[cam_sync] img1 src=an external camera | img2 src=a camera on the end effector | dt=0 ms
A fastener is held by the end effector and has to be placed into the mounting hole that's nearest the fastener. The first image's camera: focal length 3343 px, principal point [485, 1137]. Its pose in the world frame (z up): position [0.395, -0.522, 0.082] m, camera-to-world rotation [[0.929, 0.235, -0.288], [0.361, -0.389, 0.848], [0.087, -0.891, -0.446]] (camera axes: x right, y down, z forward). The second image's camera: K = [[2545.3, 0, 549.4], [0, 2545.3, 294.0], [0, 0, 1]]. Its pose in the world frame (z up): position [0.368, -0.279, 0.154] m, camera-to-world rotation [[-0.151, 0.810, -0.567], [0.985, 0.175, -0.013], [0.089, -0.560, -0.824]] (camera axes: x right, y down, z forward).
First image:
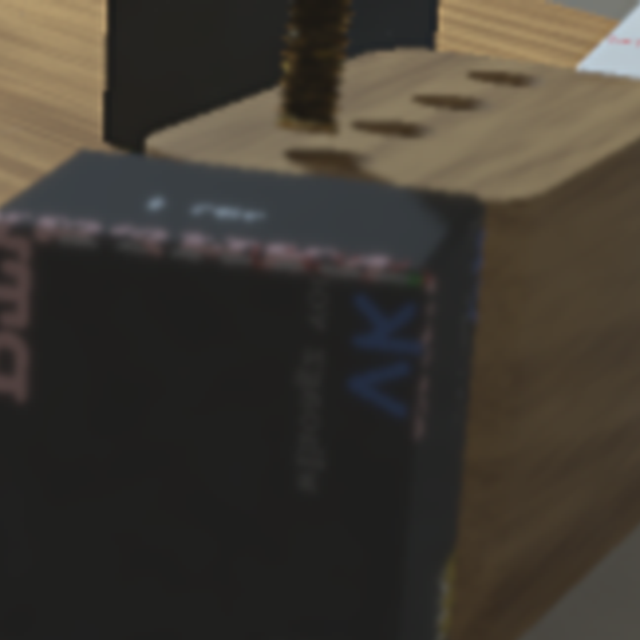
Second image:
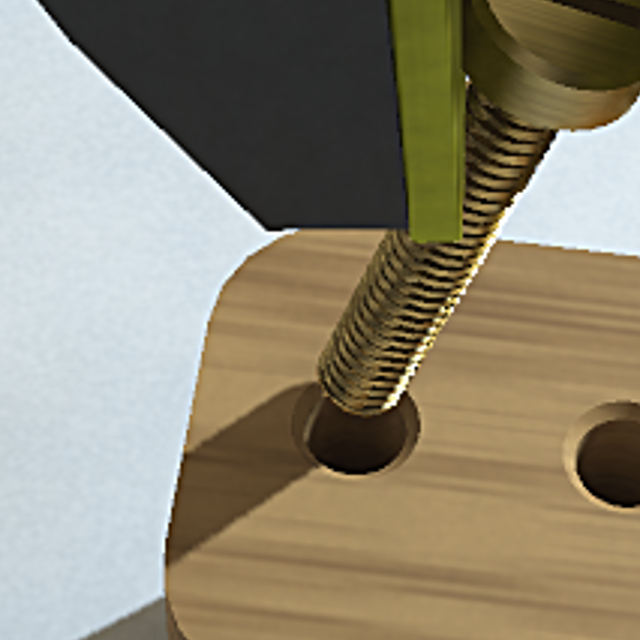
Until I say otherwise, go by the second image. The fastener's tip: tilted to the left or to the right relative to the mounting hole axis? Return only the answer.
Left

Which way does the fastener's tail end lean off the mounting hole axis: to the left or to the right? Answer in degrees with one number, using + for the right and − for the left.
15

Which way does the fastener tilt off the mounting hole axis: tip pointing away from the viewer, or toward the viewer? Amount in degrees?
Toward, 1 degree

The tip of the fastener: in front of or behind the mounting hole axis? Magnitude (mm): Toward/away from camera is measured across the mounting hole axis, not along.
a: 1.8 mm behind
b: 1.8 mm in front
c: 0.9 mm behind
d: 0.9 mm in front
a
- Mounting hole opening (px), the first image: [329, 157]
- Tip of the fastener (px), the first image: [306, 130]
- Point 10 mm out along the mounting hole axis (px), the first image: [338, 15]
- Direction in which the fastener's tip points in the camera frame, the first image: [-0.13, 0.97, 0.20]
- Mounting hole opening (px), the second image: [355, 424]
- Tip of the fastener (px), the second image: [359, 378]
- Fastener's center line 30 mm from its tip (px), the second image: [551, 37]
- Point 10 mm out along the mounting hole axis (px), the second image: [360, 322]
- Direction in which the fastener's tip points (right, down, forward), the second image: [-0.35, 0.54, 0.77]
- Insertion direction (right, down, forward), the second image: [-0.09, 0.56, 0.82]
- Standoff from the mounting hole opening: 1.7 mm
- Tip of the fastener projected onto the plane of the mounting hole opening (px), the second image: [358, 395]
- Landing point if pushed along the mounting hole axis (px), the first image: [305, 154]

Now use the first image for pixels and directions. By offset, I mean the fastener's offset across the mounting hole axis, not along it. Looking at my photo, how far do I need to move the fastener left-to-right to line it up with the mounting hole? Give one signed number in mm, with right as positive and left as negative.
+1.8 mm

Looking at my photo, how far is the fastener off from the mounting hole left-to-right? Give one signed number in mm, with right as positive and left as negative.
-1.8 mm
